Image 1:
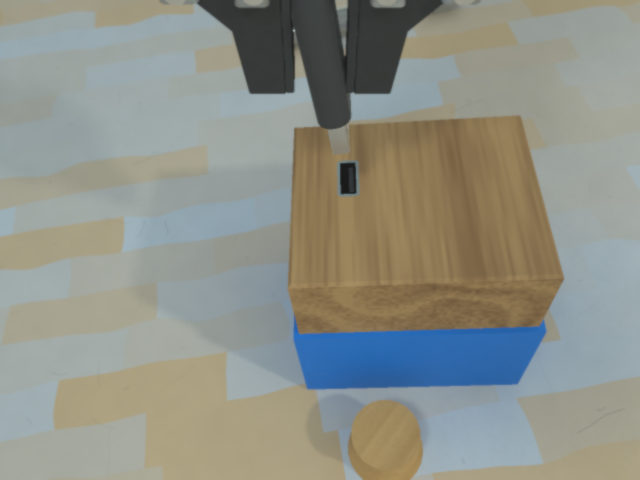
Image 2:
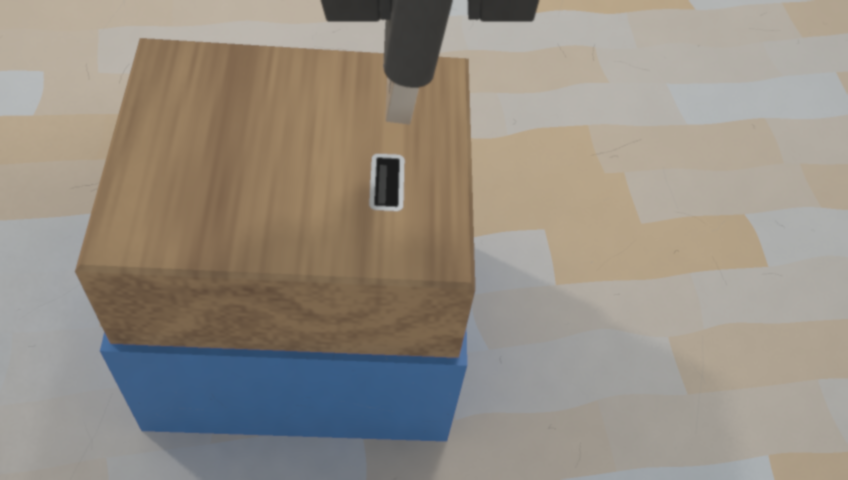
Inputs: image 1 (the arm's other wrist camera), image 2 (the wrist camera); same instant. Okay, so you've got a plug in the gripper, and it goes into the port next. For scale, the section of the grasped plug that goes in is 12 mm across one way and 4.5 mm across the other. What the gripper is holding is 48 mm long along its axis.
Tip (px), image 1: [341, 138]
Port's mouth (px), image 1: [348, 178]
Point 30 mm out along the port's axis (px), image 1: [343, 102]
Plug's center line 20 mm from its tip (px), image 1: [329, 80]
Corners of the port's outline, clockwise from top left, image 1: [339, 163], [355, 162], [356, 193], [340, 194]
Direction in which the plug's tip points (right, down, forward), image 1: [0.18, 0.56, 0.81]
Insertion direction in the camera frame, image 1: [0.08, 0.56, 0.82]
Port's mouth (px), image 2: [387, 181]
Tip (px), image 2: [398, 99]
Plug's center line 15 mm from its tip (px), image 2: [411, 37]
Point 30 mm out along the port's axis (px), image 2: [394, 73]
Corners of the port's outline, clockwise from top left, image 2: [376, 157], [400, 158], [398, 207], [373, 206]
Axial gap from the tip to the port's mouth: 20.4 mm
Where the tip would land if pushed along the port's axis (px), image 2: [393, 169]
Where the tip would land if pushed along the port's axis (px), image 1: [344, 186]

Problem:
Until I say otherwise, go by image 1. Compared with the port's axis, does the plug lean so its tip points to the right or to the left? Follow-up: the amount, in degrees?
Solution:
6° right

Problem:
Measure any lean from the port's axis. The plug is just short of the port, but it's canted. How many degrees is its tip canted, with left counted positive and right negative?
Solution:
-6°

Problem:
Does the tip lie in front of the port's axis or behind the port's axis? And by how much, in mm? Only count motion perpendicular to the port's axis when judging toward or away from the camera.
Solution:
3.1 mm in front

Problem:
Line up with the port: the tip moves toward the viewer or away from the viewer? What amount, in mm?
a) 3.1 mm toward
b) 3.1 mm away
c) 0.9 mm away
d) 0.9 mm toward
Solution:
b

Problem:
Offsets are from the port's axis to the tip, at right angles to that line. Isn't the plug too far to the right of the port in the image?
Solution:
No

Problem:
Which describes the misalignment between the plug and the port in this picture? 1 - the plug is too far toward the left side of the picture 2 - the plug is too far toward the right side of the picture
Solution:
1

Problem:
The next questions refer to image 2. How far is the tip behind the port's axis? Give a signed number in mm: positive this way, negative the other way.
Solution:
+3.2

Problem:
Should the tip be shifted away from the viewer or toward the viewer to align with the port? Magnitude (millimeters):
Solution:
3.2 mm toward
